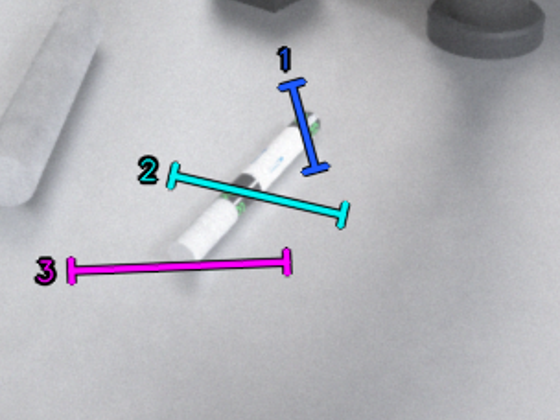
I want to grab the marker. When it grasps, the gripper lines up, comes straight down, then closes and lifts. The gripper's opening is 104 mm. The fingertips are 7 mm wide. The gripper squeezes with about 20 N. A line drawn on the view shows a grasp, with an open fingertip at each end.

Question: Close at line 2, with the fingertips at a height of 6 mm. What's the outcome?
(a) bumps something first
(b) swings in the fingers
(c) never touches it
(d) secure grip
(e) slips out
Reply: d
